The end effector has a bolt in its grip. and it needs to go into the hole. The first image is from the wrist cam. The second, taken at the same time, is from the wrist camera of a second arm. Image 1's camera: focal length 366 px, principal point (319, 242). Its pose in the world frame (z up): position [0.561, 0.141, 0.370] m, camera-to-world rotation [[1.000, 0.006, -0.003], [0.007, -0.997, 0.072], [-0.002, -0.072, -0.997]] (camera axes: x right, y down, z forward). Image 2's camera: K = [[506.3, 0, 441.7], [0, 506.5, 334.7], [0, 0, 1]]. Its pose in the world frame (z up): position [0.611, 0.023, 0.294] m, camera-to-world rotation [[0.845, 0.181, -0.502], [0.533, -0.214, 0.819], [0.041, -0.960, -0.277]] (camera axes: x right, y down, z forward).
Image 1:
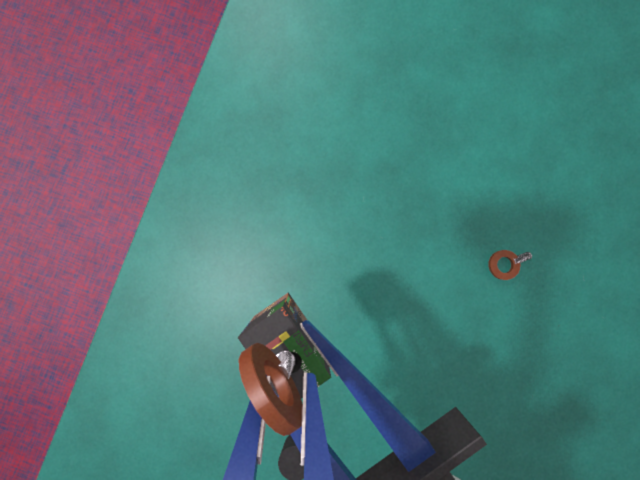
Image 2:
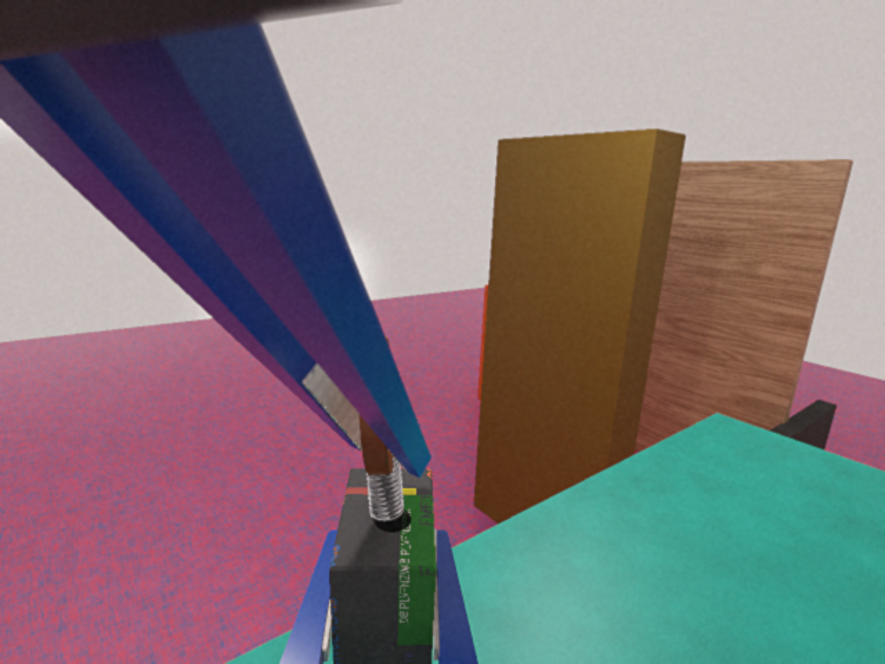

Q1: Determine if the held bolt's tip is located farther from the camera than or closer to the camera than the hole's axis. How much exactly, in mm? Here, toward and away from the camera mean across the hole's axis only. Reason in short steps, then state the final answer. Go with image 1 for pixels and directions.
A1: Image 1: tip at (285, 360), hole at (291, 362)
Image 2: tip at (386, 511), hole at (392, 519)
Let g be the gap along the axis, d the offset away from image 1's camera, and s the offset to the right in image 1
s ≈ -2.5 mm
In image 1 it looks -0.4 mm out along the axis: 0.3 g + 0.95 d + 0.03 s = -0.4
In image 2 it looks 1.8 mm out along the axis: 0.76 g - 0.45 d - 0.46 s = 1.8
Solving: g = 0.5 mm, d = -0.5 mm
Answer: Closer, 0.5 mm
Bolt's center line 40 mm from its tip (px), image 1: (265, 402)
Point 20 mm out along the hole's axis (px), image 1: (289, 380)
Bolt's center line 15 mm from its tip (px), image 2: (382, 454)
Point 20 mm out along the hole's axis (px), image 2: (393, 444)
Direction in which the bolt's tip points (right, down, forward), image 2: [0.03, 0.95, 0.30]
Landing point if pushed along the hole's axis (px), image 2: (386, 513)
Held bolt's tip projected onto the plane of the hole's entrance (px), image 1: (285, 360)
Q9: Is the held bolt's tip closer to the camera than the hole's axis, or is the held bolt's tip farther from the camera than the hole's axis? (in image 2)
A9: Farther
